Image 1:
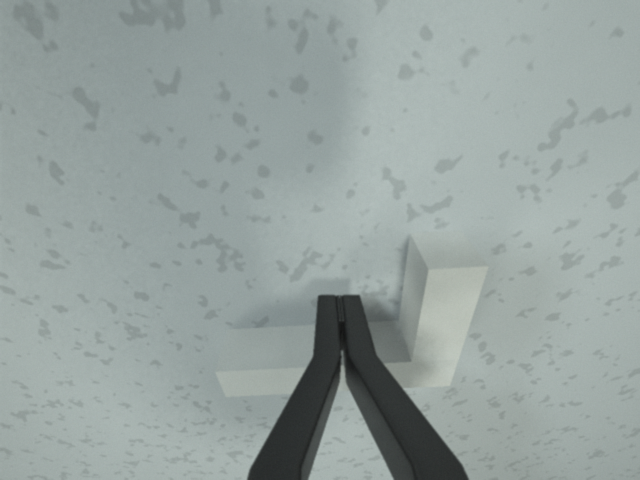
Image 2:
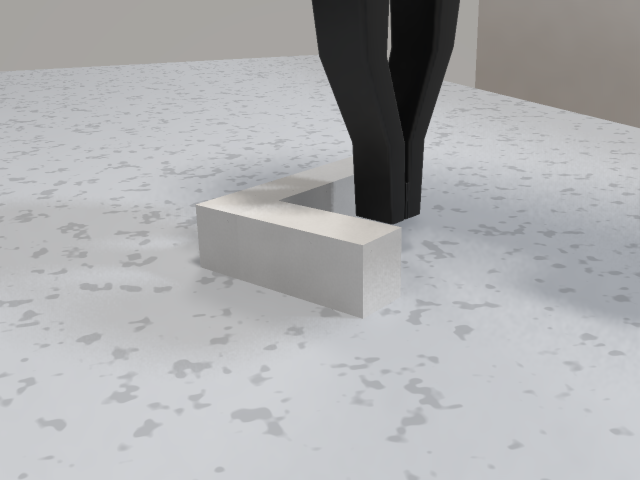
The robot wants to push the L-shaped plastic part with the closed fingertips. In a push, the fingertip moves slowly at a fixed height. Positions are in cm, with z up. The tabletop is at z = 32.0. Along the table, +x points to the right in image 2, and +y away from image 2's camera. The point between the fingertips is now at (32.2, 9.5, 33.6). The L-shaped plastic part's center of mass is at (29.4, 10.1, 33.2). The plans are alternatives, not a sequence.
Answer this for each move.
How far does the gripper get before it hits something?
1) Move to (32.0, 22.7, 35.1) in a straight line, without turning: About 2.8 cm
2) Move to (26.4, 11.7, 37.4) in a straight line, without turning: All the way
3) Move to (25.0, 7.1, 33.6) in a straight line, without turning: About 2.7 cm
